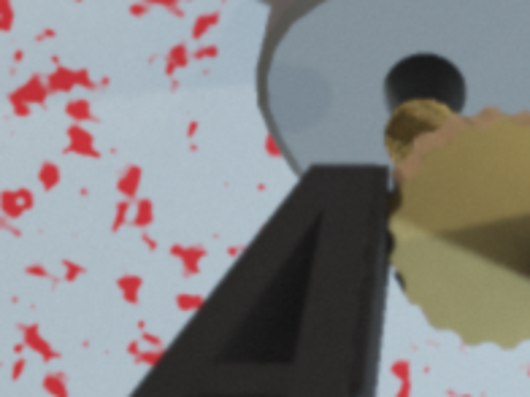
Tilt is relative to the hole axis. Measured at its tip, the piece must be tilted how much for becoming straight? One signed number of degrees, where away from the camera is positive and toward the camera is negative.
-11°
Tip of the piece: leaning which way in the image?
Left
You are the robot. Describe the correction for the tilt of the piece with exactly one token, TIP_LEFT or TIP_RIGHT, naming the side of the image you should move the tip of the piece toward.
TIP_RIGHT
